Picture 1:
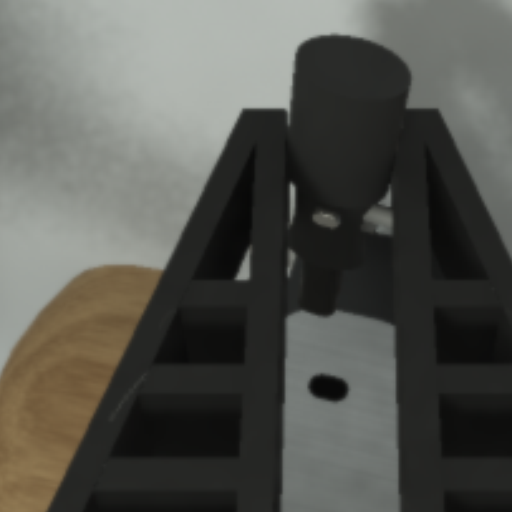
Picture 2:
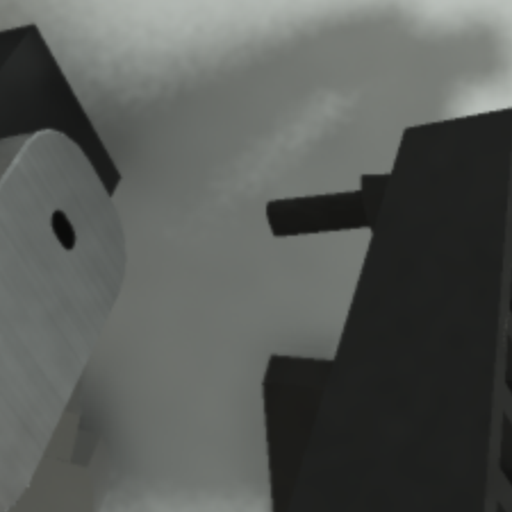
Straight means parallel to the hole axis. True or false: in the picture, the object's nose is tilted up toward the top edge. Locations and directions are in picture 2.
True

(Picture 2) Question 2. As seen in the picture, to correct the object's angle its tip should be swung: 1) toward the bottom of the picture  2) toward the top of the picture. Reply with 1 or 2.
1

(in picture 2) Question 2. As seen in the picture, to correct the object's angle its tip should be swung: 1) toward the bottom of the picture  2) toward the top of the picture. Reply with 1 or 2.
1

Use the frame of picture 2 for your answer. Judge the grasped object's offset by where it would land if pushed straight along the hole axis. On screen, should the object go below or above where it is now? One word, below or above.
above

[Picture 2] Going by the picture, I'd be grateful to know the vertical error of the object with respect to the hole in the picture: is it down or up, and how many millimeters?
Down, 3.2 mm

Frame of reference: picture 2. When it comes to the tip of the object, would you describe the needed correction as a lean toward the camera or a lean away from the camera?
Away

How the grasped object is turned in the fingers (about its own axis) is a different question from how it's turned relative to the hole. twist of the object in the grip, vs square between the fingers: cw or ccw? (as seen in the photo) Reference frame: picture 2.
cw

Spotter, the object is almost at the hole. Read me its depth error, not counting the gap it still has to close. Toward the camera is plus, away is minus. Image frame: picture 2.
+4.0 mm

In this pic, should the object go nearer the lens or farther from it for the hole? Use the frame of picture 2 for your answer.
Farther
